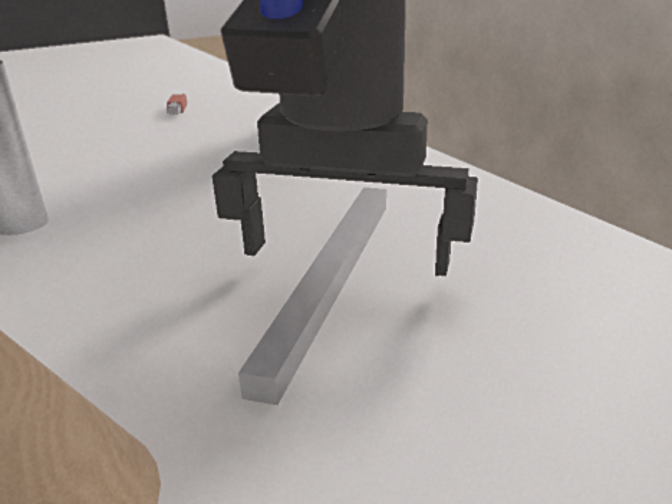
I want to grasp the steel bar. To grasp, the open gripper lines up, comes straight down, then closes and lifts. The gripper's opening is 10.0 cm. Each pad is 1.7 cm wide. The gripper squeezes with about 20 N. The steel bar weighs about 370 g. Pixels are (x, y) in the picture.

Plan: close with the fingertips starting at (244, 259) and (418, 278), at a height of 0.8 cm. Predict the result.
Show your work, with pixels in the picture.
Way in: clear.
The fingers overlap it by 0.6 cm from their tips.
Width at the pads: 1.6 cm
Once gripped, the pads press on it head-on.
Weight: about 370 g
Center of mass: (331, 269), 0.1 cm horizontally from the middle of where it's gripped
The pads can hold that.
Answer: It's held firmly, and lifts cleanly.
